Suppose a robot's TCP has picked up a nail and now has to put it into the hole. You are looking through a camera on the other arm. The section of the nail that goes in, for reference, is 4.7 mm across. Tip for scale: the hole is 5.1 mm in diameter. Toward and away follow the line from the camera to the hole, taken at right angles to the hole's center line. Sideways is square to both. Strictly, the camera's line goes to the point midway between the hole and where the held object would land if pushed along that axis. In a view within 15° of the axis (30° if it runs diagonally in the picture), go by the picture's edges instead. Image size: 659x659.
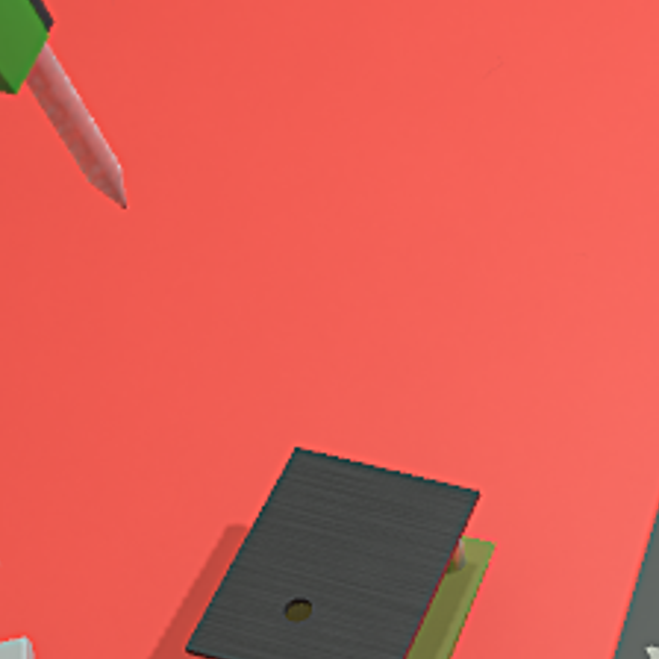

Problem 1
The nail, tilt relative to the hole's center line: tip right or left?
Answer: Right
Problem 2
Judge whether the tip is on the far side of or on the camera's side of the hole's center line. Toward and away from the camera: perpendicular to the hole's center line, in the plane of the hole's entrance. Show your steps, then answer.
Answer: Tip at [124, 206], hole at [298, 610]
Gap along the axis ≈ 79.4 mm
Pushed straight in, it lands at [257, 543]
Its miss has a component of 76.8 px away from the camera
Scale that way ≈ 4.41 px/mm
Offset = 76.8 / 4.41 = 17.4 mm
So: Far side
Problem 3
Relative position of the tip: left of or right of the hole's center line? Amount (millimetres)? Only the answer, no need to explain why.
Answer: Left, 2.5 mm
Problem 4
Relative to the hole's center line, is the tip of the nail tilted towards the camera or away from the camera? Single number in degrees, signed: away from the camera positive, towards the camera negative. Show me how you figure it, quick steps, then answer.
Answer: If it were straight, the nail would be seen about 51° from end-on
It's seen about 44° from end-on
Its back end leans 51 - 44 = 7° towards the camera, so its tip points away from the camera
So: 7
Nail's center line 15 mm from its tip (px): [79, 132]
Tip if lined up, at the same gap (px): [174, 283]
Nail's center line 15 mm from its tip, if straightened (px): [89, 117]
